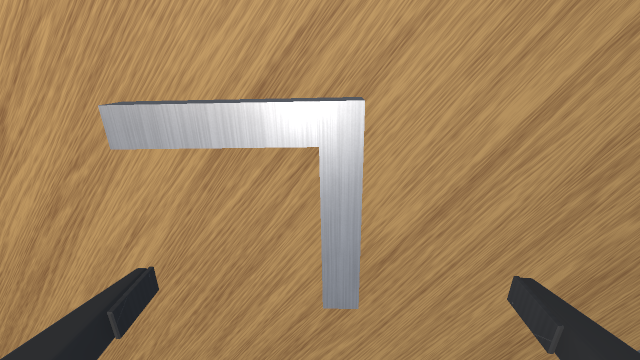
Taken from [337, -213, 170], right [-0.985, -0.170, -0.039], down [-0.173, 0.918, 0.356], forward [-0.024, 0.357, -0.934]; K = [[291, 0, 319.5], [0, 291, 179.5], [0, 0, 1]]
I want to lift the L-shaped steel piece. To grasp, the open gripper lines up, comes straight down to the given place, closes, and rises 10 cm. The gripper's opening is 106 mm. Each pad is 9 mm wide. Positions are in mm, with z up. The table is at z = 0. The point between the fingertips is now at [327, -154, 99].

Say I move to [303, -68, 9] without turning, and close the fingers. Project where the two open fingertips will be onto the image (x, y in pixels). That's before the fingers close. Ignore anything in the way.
[265, 295] and [418, 299]

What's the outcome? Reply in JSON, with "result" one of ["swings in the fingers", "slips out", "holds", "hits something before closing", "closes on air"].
{"result": "swings in the fingers"}
